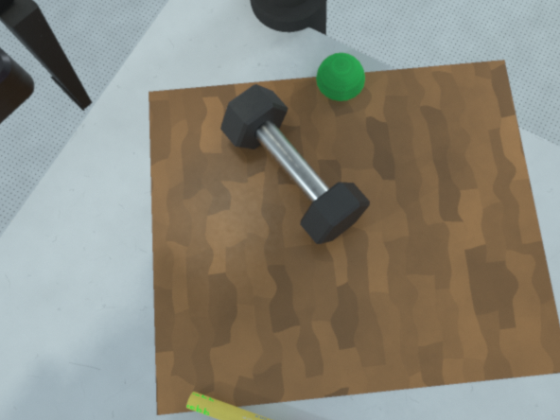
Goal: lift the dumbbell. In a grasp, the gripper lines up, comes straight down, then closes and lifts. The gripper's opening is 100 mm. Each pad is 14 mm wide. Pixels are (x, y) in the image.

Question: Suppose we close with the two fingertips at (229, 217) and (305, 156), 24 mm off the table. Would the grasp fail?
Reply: No.
